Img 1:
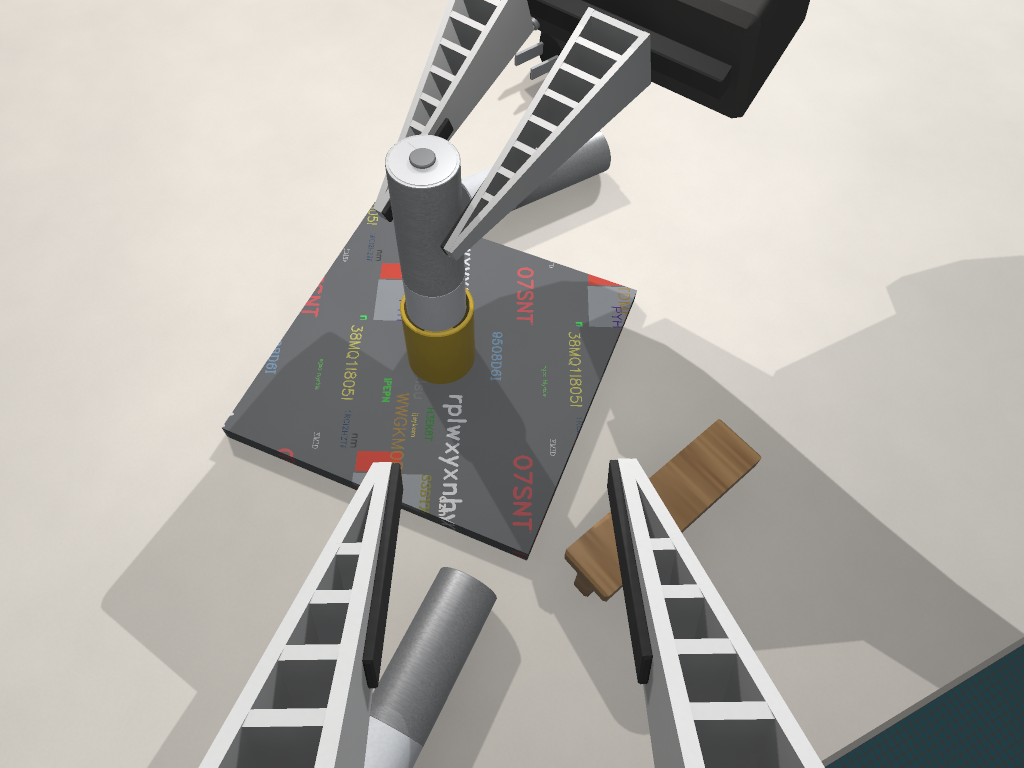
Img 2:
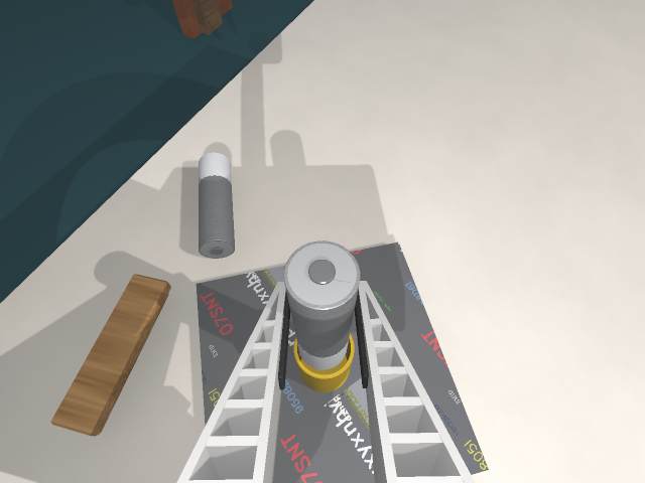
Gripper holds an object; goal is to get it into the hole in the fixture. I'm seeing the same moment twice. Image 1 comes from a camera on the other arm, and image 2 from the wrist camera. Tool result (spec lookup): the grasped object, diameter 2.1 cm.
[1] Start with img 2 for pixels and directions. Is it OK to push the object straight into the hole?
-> Yes. It's lined up and straight, so guide it straight in.
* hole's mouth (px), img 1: (436, 305)
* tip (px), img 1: (436, 307)
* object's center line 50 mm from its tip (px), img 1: (427, 209)
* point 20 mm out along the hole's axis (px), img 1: (433, 270)
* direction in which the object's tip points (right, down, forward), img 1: [-0.02, 0.51, 0.86]
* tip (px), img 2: (322, 345)
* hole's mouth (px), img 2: (324, 347)
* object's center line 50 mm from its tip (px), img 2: (322, 300)
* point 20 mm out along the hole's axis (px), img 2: (323, 332)
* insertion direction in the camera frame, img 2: [0.00, 0.52, 0.85]
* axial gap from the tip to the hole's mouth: 0.2 mm
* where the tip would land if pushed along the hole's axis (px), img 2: (322, 345)
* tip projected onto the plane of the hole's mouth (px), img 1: (436, 307)
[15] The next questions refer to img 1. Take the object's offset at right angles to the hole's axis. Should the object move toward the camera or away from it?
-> away
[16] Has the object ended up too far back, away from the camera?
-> No
